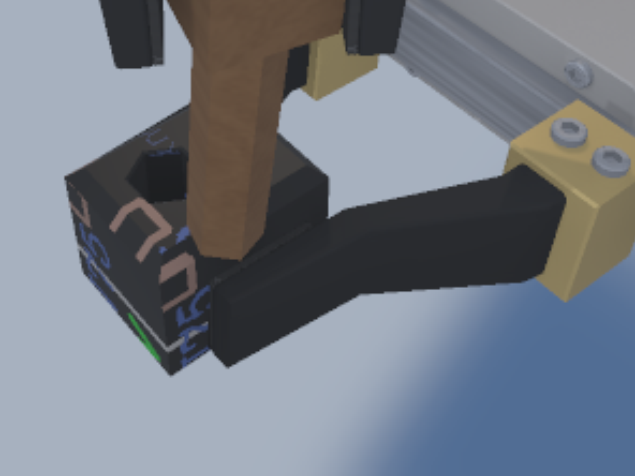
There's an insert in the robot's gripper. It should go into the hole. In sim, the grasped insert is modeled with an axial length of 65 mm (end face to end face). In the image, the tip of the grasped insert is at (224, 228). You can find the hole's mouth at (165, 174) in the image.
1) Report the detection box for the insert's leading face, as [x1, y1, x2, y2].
[188, 198, 261, 259]

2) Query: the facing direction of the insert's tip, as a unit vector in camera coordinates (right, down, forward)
[-0.01, 0.61, 0.79]

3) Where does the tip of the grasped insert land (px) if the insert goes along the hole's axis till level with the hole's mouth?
(225, 232)

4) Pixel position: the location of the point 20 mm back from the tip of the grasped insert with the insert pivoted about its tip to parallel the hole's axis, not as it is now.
(220, 128)

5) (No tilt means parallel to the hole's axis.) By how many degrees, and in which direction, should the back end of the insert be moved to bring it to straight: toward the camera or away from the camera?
8°, away from the camera

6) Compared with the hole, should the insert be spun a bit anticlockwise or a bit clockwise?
anticlockwise

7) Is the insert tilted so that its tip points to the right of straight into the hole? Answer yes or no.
no

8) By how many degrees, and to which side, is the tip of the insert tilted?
4° to the left

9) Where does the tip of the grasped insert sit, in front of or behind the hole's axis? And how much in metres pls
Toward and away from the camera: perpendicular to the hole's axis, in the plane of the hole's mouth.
0.0116 m in front

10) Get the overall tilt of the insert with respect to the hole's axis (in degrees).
9
